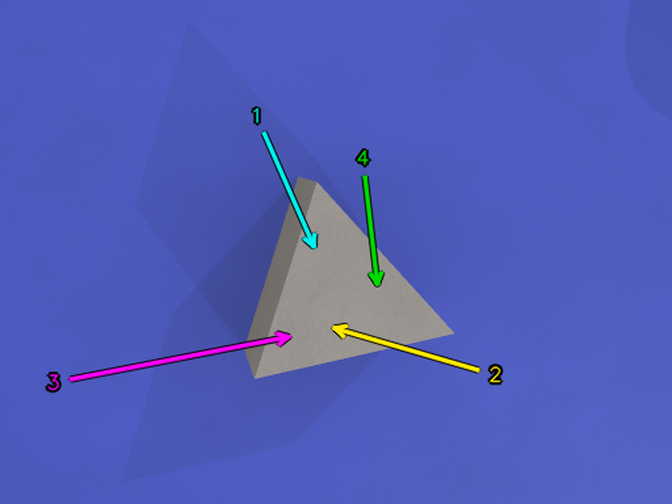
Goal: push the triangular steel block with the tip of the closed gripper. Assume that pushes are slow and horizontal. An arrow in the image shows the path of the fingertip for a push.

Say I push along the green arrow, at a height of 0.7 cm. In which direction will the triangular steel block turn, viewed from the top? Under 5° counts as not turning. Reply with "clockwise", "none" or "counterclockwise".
clockwise
